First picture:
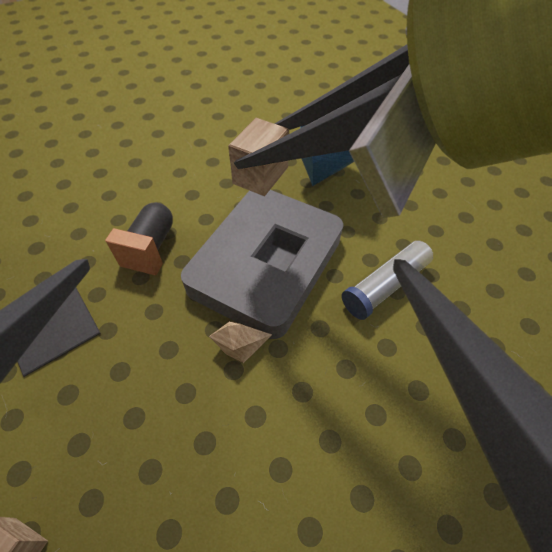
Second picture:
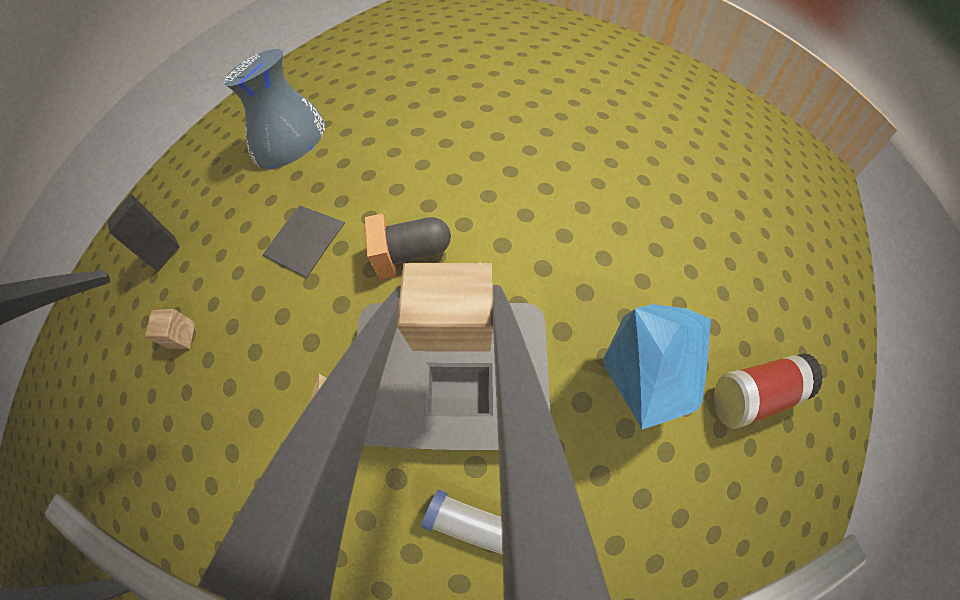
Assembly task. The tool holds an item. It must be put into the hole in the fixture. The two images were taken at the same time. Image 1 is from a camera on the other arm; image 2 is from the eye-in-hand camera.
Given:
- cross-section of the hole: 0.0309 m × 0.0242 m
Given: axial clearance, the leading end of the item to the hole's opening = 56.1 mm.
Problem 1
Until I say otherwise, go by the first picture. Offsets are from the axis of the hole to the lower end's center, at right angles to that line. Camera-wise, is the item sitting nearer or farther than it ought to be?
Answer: farther

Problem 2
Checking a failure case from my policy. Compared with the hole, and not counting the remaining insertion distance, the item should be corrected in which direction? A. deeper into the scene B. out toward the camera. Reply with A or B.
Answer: B

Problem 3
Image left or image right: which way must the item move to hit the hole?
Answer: Image right

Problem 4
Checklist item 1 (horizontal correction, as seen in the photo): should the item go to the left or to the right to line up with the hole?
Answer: Right

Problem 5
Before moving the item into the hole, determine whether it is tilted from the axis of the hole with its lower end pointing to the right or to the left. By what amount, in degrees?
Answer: 0°

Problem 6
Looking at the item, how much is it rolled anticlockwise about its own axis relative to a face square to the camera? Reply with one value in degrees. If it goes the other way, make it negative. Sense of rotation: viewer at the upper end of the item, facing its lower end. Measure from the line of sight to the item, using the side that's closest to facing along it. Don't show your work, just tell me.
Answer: -31
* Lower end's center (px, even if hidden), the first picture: [260, 176]
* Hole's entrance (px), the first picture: [280, 247]
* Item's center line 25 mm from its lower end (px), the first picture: [259, 139]
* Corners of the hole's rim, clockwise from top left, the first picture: [275, 225], [306, 238], [285, 270], [253, 255]
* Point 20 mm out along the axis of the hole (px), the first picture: [280, 227]
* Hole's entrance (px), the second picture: [458, 389]
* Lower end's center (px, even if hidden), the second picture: [452, 324]
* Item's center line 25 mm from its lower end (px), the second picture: [446, 295]
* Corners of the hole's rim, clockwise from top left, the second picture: [429, 365], [489, 366], [489, 413], [427, 412]
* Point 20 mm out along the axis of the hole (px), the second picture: [456, 381]
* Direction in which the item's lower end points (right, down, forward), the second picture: [0.00, 0.41, 0.91]
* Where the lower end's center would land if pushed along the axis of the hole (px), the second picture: [460, 362]
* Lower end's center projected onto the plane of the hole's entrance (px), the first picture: [262, 238]
